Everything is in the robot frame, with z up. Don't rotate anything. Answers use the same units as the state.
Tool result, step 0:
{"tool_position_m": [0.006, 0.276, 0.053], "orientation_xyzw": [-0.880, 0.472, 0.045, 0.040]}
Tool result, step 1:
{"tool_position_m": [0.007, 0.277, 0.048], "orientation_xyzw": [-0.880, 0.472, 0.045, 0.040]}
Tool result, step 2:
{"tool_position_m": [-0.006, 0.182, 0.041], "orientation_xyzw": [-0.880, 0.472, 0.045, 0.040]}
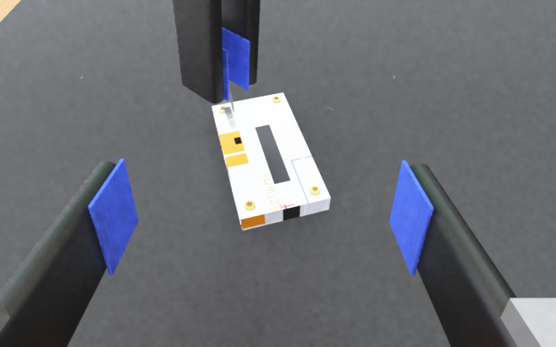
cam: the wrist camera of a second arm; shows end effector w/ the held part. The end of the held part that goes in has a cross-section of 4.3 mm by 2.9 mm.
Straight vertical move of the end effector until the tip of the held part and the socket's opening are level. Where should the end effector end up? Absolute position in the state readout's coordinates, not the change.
[-0.006, 0.182, 0.030]
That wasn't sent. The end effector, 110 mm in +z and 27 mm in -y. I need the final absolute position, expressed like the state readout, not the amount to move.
[-0.006, 0.155, 0.151]
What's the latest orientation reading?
[-0.880, 0.472, 0.045, 0.040]
